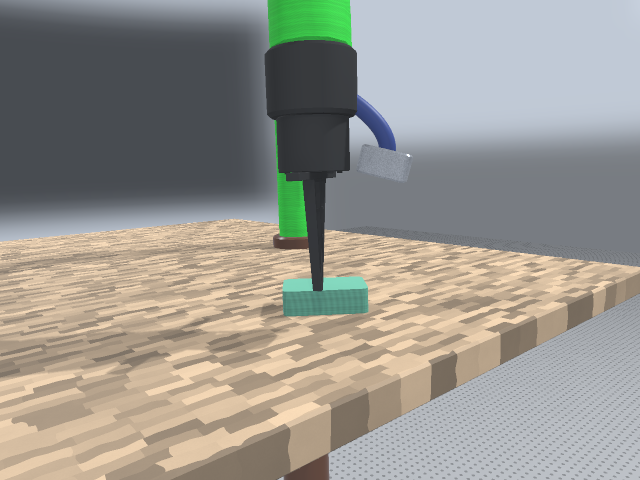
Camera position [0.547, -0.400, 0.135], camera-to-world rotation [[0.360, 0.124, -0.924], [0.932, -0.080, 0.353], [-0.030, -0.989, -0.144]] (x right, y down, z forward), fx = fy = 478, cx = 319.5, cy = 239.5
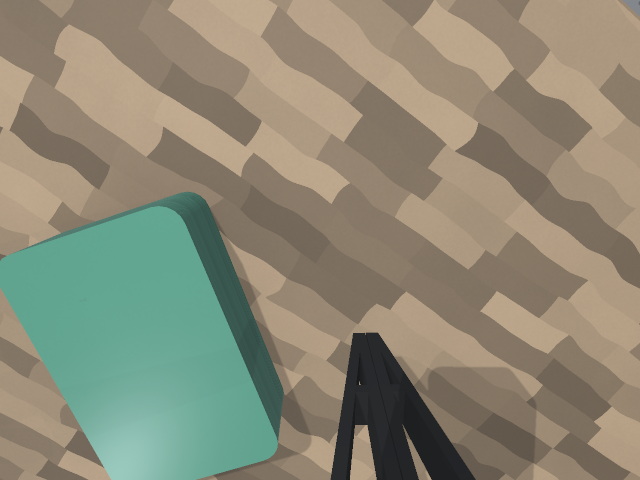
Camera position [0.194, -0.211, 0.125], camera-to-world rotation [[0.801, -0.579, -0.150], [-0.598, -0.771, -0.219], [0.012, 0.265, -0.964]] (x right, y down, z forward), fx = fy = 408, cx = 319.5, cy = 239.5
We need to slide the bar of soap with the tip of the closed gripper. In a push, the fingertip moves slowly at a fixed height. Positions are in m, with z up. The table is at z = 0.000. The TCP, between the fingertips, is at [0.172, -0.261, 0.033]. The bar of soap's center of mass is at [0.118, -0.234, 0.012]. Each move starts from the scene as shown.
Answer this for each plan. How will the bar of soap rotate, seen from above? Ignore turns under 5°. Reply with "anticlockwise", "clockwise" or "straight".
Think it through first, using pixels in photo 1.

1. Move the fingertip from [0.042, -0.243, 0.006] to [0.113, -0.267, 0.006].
Center of mass: [324, 295]
Path: [292, 285] to [291, 304]
Looking along the push, its line passes 0.033 m right of the center of mass.
Pushing on the right turns it counterclockwise.
Answer: anticlockwise

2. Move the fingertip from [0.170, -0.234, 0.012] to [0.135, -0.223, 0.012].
Center of mass: [324, 295]
Path: [345, 309] to [341, 298]
Looking along the push, its line passes 0.016 m right of the center of mass.
Pushing on the right turns it counterclockwise.
Answer: anticlockwise

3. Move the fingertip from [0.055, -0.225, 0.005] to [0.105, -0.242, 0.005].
Center of mass: [324, 295]
Path: [311, 287] to [312, 300]
Looking along the push, its line passes 0.012 m right of the center of mass.
Pushing on the right turns it counterclockwise.
Answer: anticlockwise
